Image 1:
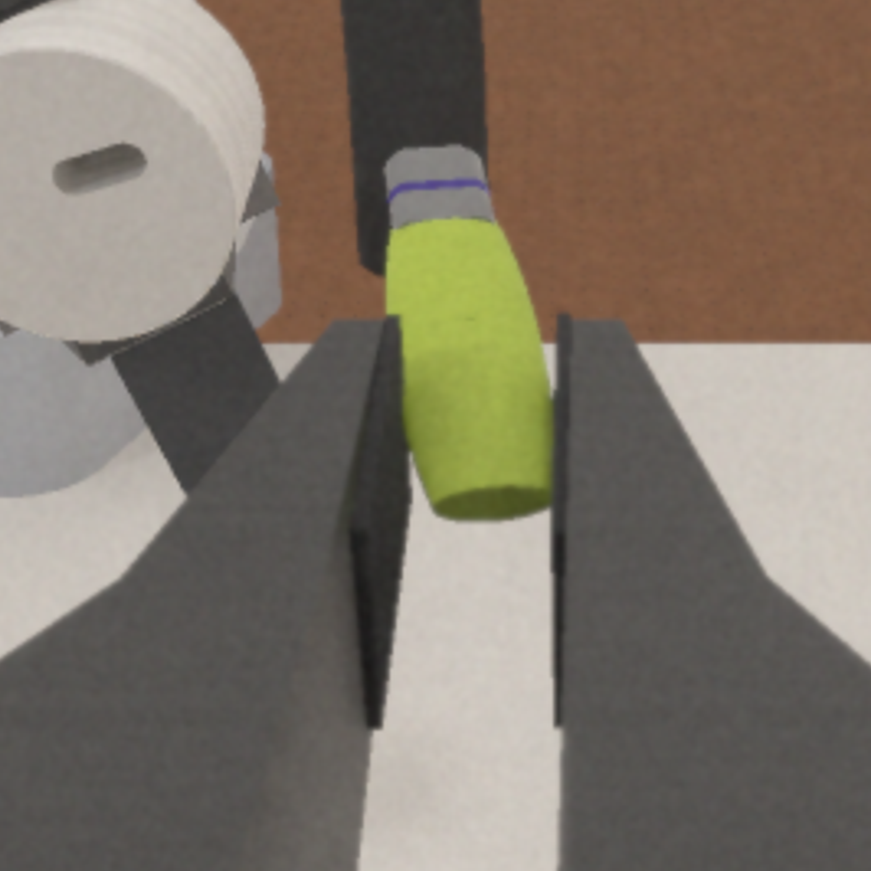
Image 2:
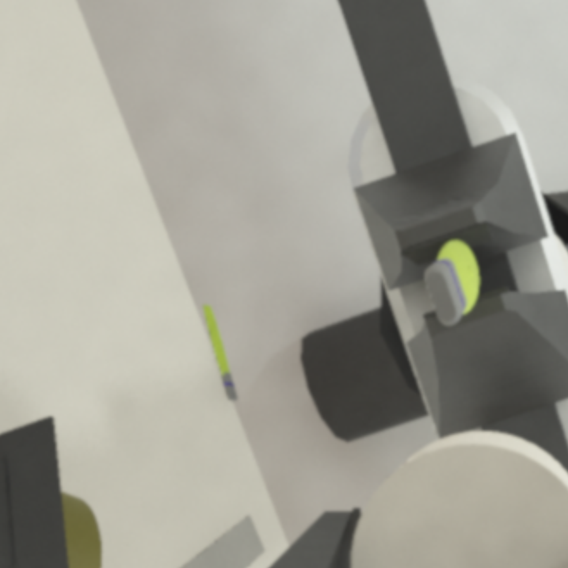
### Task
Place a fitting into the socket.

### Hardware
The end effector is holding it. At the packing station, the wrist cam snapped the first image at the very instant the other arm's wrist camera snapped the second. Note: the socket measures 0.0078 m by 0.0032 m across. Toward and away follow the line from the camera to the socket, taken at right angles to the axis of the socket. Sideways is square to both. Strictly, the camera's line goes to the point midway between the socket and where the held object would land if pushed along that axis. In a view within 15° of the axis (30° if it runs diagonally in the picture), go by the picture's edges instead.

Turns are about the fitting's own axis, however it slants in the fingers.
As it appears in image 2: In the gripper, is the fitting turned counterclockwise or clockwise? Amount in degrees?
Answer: 0°
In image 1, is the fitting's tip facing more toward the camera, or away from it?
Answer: Away
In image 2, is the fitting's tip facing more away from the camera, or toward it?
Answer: Toward
